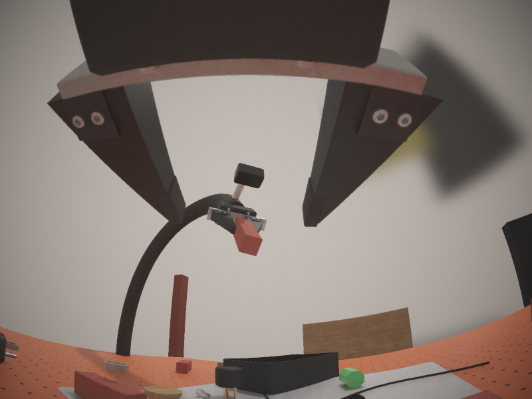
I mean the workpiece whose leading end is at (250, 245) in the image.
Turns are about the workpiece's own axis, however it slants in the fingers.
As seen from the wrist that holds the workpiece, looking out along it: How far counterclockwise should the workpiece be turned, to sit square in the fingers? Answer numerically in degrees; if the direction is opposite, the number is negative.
-5.8

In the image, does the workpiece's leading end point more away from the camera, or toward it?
Toward
